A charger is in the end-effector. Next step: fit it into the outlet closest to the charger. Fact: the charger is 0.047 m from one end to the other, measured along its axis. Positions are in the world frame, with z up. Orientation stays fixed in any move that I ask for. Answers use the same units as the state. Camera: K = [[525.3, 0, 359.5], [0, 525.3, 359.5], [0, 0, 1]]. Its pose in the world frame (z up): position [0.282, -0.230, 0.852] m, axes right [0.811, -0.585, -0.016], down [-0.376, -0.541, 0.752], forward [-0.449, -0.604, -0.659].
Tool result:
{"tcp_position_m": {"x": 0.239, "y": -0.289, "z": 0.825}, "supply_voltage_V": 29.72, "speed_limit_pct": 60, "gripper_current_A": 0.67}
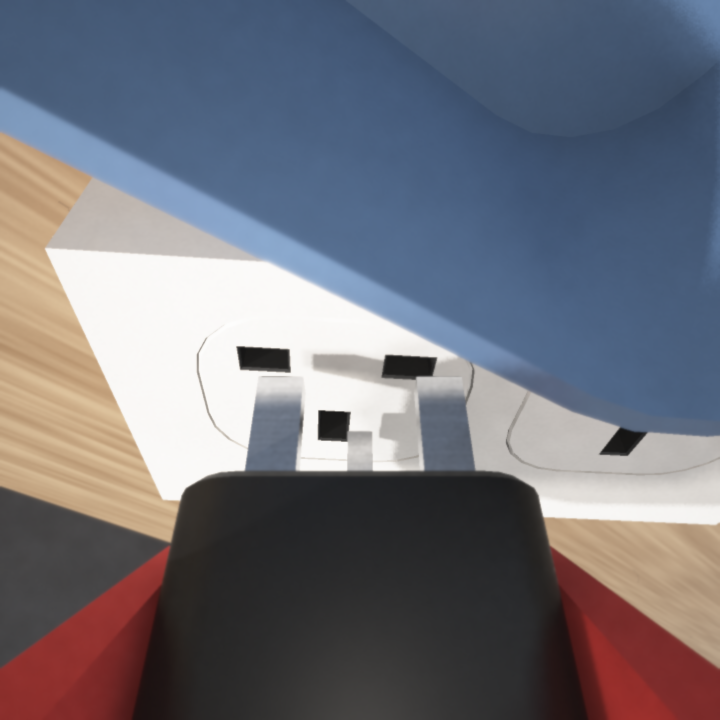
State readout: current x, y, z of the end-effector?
{"x": 0.239, "y": -0.289, "z": 0.825}
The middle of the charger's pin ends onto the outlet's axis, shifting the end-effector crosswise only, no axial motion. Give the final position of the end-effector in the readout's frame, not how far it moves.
{"x": 0.234, "y": -0.288, "z": 0.825}
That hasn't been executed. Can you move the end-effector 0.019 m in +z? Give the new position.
{"x": 0.239, "y": -0.289, "z": 0.844}
